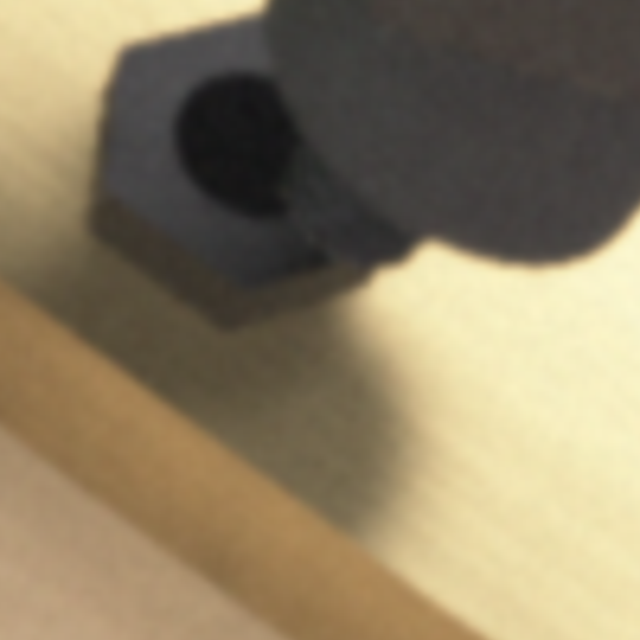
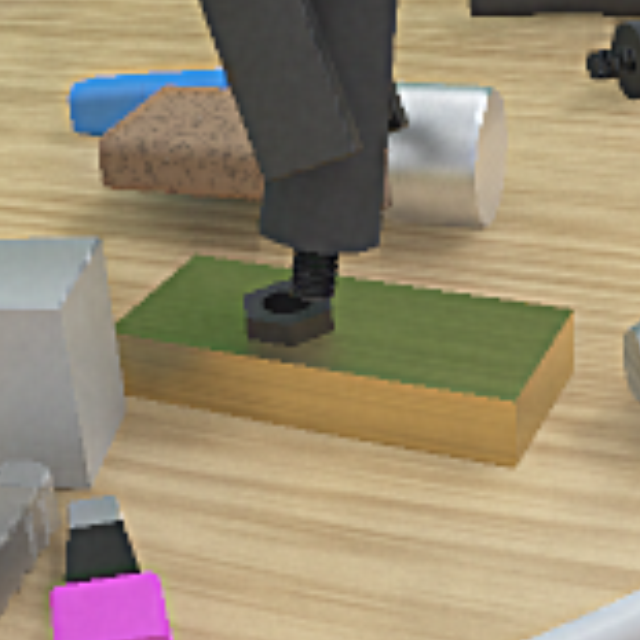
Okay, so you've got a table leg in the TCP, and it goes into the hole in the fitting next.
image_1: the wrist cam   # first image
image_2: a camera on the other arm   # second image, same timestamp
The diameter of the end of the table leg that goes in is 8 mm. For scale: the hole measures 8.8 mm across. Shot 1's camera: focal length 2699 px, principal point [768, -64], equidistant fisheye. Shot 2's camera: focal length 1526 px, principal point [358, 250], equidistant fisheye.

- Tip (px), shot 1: [352, 207]
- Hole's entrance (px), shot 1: [256, 144]
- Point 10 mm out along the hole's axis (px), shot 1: [313, 34]
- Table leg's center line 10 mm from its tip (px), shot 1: [455, 88]
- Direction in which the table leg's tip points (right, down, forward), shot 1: [-0.57, 0.61, 0.55]
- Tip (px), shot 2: [311, 293]
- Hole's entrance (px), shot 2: [287, 301]
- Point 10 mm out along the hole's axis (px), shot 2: [282, 249]
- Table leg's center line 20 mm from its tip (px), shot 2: [325, 179]
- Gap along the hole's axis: 3.6 mm
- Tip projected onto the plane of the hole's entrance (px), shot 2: [313, 312]
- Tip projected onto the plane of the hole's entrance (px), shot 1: [330, 244]
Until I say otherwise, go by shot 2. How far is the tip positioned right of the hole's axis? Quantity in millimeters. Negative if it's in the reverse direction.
4.3
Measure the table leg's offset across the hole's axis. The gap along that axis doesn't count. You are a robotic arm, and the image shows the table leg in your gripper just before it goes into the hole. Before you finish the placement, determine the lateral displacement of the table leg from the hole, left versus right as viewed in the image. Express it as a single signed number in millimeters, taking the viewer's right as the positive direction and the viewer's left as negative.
+4.3 mm
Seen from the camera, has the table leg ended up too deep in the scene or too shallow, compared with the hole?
Too shallow
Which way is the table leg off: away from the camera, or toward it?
toward
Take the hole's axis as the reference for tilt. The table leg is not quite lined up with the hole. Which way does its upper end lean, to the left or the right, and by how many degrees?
To the right, 10.7°
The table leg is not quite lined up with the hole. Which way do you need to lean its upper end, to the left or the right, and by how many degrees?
To the left, 10.7°
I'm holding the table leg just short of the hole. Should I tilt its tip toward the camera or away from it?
Away from the camera.
